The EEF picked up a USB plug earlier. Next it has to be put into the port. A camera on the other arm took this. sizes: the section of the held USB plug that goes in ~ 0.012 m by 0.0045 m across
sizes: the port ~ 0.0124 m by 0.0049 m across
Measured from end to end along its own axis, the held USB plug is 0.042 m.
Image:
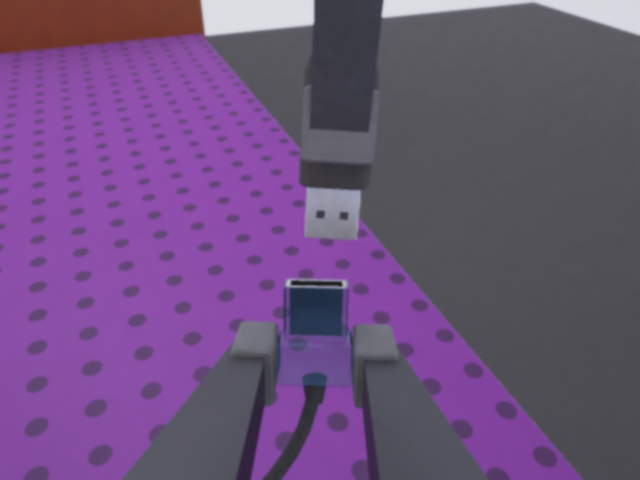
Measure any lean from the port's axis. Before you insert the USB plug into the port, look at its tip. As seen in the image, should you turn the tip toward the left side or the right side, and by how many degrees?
The right side, 2 degrees

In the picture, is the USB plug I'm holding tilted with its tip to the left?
Yes

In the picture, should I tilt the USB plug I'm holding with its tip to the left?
No

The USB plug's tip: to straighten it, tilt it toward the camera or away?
Toward, by 7°.

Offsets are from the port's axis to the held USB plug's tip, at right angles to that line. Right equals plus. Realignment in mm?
-3 mm

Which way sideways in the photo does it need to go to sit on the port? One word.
left

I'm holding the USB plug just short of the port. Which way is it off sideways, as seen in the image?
Right.
